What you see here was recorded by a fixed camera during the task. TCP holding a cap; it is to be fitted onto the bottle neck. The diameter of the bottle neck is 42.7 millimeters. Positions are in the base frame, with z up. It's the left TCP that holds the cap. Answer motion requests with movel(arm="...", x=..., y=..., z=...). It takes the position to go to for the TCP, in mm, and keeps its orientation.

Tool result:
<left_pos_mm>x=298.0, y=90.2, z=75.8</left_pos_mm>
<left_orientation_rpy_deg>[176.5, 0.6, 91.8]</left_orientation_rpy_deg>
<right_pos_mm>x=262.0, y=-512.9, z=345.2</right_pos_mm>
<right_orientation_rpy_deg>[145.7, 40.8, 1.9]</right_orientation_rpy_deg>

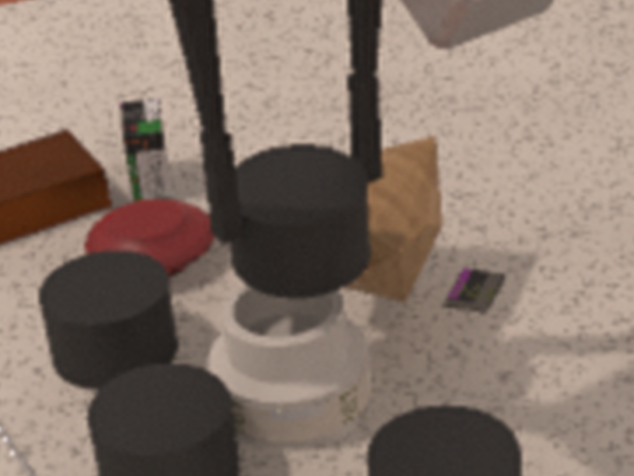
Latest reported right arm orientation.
[145.7, 40.8, 1.9]

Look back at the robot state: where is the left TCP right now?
x=298.0, y=90.2, z=75.8

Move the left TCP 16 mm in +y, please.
movel(arm="left", x=298.0, y=106.2, z=75.8)
